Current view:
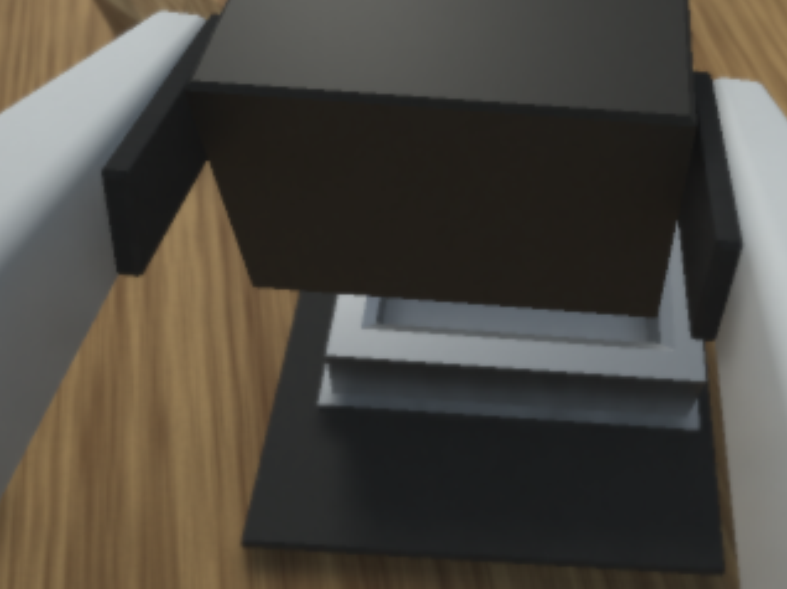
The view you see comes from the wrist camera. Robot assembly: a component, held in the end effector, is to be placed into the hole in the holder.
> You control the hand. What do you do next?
Tilt the component's rear end 4° right and 3° toward the camera, pivoting on its bottom. Roll it 2° counterclockwise, as seen from its rear end. Shift the component 9.0 mm right and 20.5 mm away from the camera. Then guide it straight in.
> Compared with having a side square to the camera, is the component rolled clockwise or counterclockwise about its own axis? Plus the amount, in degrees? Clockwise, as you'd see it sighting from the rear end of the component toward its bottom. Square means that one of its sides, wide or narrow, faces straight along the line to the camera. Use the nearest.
Clockwise, 11°
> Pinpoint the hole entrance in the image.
(523, 274)
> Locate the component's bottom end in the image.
(464, 236)
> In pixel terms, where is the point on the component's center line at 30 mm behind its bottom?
(455, 70)
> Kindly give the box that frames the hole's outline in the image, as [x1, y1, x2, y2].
[375, 214, 662, 338]
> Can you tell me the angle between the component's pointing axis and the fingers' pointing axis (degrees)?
77°
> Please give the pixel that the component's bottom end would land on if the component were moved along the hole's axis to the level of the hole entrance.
(455, 386)
